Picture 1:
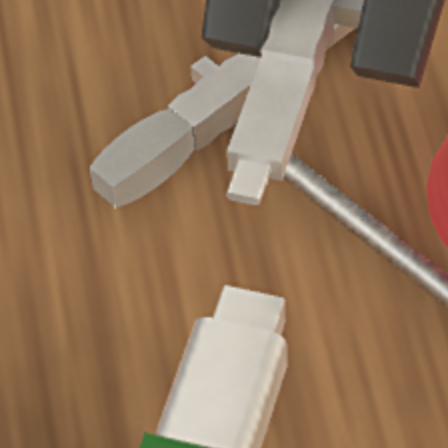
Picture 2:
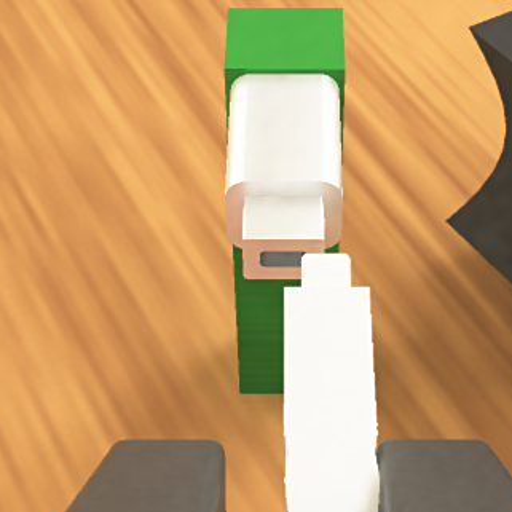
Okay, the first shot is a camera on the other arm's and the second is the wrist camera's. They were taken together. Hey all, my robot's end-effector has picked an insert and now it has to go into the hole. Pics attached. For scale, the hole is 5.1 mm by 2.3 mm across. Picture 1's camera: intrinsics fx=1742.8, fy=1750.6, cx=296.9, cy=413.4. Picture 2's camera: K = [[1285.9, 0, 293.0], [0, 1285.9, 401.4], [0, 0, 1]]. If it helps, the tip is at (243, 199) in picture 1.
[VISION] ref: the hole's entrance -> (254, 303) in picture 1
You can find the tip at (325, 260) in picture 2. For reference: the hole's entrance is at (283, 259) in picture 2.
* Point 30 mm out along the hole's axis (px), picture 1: (311, 133)
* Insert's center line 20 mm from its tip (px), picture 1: (282, 86)
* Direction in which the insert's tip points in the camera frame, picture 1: [-0.25, 0.83, -0.50]
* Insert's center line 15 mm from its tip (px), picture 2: (328, 381)
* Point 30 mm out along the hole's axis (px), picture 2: (281, 493)
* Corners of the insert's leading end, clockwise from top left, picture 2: (301, 253), (349, 253), (349, 266), (301, 266)
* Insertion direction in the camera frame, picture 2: [0.00, -0.76, 0.65]
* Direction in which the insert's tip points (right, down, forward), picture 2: [0.00, -0.76, 0.65]
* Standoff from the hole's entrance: 9.7 mm
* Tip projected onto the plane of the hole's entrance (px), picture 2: (324, 191)
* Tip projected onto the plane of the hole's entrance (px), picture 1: (222, 257)
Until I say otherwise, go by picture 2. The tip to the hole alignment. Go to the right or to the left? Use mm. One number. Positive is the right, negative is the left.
-4.1
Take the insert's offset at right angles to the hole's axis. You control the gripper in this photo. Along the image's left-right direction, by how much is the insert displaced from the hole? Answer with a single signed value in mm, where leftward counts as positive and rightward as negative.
-4.1 mm
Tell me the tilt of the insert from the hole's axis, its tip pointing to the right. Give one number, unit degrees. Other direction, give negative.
-0.1
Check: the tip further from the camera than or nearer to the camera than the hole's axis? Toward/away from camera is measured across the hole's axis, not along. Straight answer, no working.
Nearer
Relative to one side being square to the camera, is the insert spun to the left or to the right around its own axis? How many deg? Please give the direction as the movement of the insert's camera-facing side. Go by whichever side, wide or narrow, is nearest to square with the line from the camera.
2.1° right
